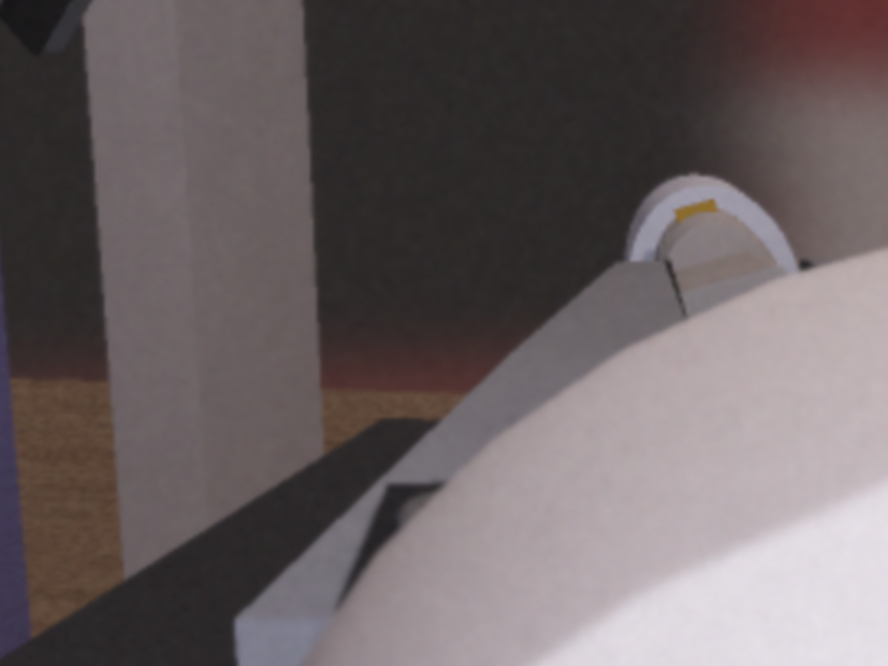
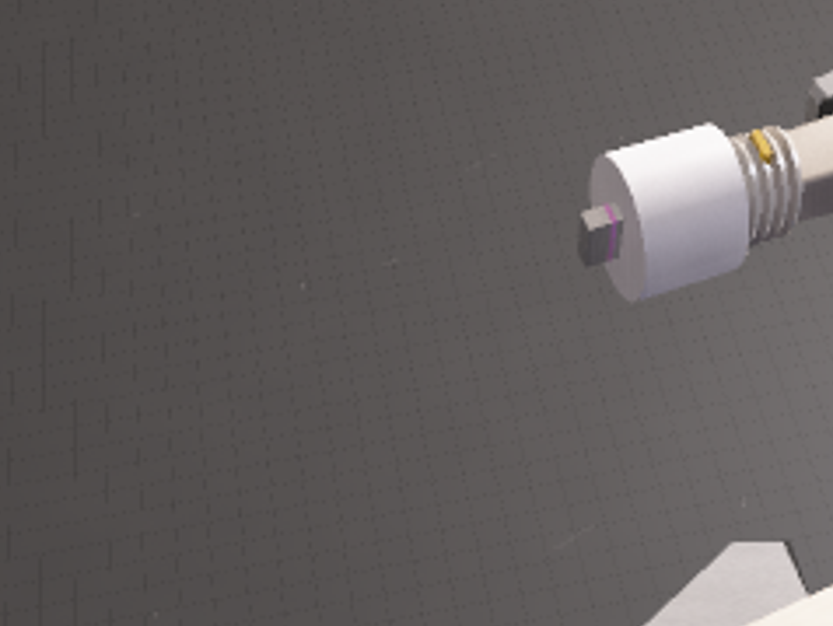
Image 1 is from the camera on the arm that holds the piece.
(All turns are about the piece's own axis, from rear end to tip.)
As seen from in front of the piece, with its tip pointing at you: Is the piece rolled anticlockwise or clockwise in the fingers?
Clockwise
